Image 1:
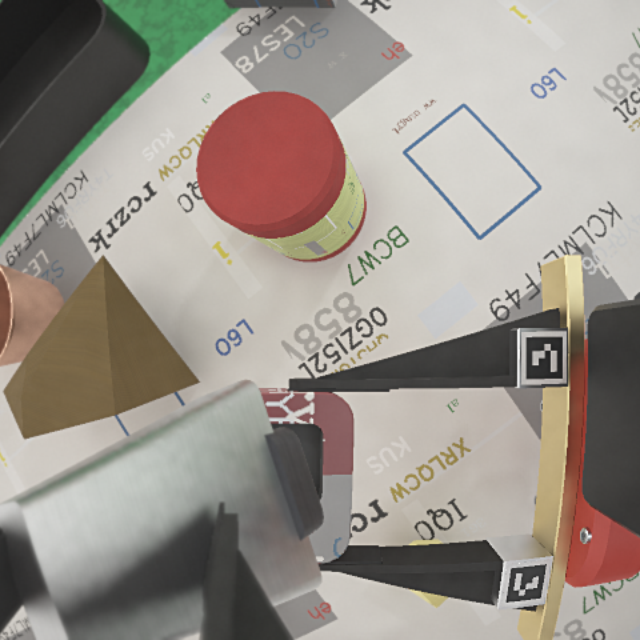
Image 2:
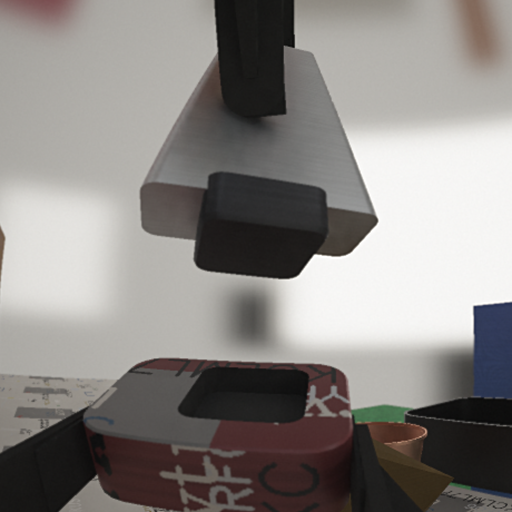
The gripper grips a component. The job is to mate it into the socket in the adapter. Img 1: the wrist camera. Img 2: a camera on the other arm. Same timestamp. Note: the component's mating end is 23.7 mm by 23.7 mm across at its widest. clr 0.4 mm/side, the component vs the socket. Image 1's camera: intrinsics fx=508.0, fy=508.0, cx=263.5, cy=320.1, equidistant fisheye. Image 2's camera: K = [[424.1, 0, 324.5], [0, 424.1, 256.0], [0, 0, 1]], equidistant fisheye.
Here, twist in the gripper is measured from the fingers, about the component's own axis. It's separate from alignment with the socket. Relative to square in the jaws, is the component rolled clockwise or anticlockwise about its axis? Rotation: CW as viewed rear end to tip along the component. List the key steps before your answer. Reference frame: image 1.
Across its tip, its midline runs from (253, 438) to (285, 531)
Square in the fingers, that would run from (270, 437) to (269, 530)
So it's rolled about 22° anticlockwise
Final answer: Anticlockwise

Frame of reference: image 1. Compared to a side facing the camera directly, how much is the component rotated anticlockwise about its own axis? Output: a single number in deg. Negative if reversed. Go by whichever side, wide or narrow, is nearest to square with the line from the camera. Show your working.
Across its tip, its midline runs from (253, 438) to (285, 531)
Square to the camera, that would run from (247, 441) to (292, 529)
So it's rolled about 10° clockwise
Final answer: -10

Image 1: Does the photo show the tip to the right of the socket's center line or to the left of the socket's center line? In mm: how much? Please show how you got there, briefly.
Tip at (269, 485), socket at (279, 466)
Gap along the axis ≈ 28.0 mm
Pushed straight in, it lands at (267, 458)
Its miss has a component of 11.4 px to the left
Scale that way ≈ 3.6 px/mm
Offset = 11.4 / 3.6 = 3.2 mm
Final answer: Left, 3.2 mm

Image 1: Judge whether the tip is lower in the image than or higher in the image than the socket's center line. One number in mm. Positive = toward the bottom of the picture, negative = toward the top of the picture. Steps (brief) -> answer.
Tip at (269, 485), socket at (279, 466)
Gap along the axis ≈ 28.0 mm
Pushed straight in, it lands at (267, 458)
Its miss has a component of 7.5 px toward the top of the picture
Scale that way ≈ 3.46 px/mm
Offset = 7.5 / 3.46 = 2.2 mm
Final answer: -2.2

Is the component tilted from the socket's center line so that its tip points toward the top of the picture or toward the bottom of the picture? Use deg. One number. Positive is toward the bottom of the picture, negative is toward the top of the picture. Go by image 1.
-3

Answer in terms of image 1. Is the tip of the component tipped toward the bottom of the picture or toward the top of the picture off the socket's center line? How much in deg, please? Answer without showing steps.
Up, 3 degrees

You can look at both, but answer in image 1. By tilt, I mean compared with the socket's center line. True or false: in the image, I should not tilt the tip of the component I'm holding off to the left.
False

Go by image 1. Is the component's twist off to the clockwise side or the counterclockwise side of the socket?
counterclockwise

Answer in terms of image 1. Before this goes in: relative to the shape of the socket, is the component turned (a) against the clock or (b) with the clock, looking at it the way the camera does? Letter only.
a
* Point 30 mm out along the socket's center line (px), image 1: (284, 497)
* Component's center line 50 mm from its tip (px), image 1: (89, 565)
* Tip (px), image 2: (256, 253)
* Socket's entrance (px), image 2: (247, 391)
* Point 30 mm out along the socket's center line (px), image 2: (241, 245)
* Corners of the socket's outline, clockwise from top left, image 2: (206, 365), (310, 369), (304, 424), (171, 415)
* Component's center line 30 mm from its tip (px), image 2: (261, 137)
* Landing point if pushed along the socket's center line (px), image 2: (260, 385)

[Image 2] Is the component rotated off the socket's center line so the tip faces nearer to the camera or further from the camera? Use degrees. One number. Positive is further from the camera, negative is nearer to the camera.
-34

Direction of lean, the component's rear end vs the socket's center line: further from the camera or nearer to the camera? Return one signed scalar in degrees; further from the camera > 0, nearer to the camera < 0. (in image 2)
34

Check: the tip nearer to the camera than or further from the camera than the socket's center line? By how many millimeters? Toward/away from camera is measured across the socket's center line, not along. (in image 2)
Further, 2.7 mm

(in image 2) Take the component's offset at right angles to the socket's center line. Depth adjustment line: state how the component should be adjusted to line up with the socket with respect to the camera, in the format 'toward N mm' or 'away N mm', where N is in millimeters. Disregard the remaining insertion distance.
toward 2.7 mm

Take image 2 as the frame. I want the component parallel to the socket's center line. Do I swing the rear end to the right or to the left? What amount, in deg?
Left, 3 degrees

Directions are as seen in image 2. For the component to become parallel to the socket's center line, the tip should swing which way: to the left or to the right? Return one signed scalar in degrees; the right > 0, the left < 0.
3
